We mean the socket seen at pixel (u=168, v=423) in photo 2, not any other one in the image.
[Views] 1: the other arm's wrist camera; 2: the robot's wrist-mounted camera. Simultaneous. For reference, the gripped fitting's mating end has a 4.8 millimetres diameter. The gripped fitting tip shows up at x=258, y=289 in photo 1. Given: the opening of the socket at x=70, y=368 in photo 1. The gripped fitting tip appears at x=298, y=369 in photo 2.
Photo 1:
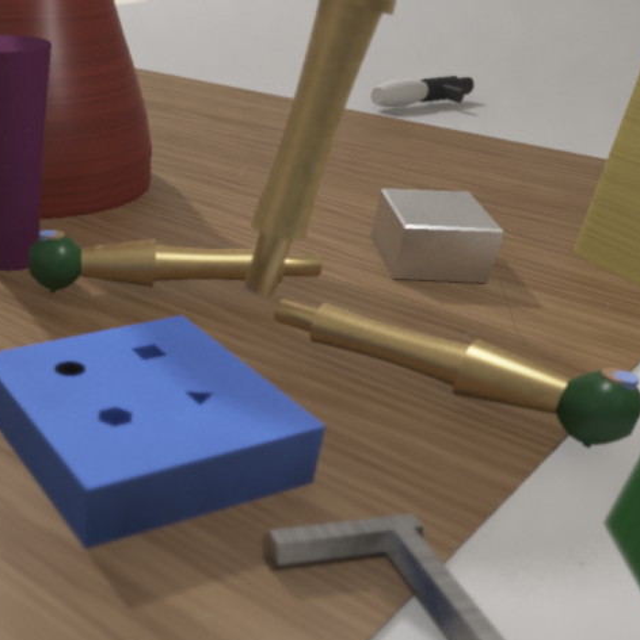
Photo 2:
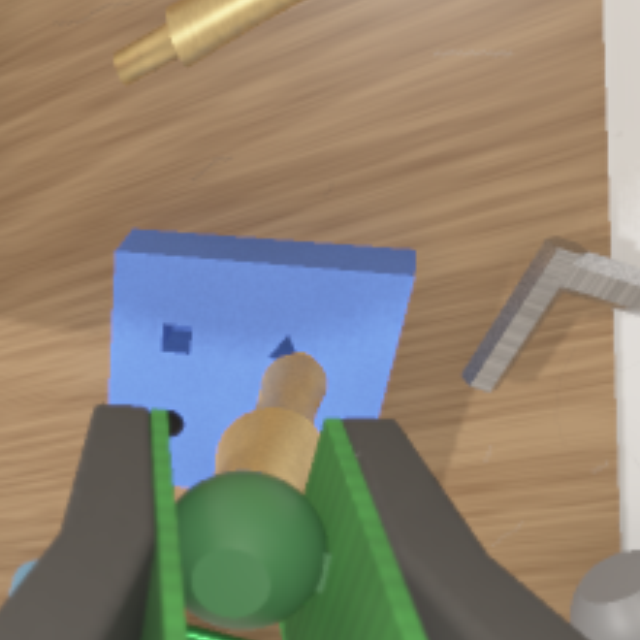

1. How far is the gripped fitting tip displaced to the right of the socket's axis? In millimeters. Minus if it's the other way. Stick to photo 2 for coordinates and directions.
15.5
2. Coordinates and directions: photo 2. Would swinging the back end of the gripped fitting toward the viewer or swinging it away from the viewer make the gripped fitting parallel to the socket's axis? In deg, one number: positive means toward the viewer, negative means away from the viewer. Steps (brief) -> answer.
If it were straight, the gripped fitting would be seen about 25° from end-on
It's seen about 14° from end-on
Its back end leans 25 - 14 = 11° toward the viewer, so its leading end points away from the viewer
Answer: -11
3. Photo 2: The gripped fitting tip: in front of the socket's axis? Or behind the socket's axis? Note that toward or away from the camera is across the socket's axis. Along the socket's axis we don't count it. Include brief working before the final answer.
Photo 2: leading end at x=298, y=369, socket at x=168, y=423
Photo 1: leading end at x=258, y=289, socket at x=70, y=368
Let g be the gap along the axis, d the offset away from photo 2's camera, and s the offset to the right in photo 2
s ≈ 15.5 mm
In photo 2 it looks -13.6 mm out along the axis: 0.51 g + 0.86 d - 0.08 s = -13.6
In photo 1 it looks 12.3 mm out along the axis: 0.88 g - 0.11 d - 0.47 s = 12.3
Solving: g = 19.0 mm, d = -25.7 mm
Answer: In front
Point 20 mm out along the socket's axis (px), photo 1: x=71, y=258
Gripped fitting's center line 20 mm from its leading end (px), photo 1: x=302, y=154
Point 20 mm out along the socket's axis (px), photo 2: x=141, y=483
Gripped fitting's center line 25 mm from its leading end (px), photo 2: x=282, y=421
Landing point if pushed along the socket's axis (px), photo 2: x=313, y=315
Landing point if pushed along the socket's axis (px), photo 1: x=242, y=397
